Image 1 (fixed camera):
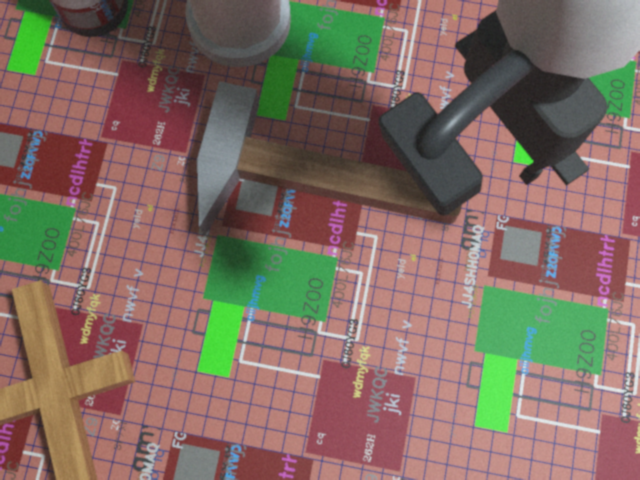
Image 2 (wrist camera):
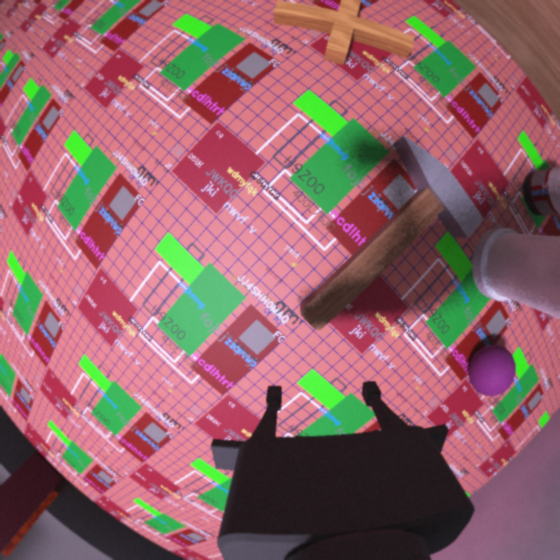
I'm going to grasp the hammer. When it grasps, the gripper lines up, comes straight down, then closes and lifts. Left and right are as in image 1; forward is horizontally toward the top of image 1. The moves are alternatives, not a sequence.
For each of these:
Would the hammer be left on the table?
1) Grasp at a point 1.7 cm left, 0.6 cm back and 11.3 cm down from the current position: Yes.
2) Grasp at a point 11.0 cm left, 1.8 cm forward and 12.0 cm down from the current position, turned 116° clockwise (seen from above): Yes.
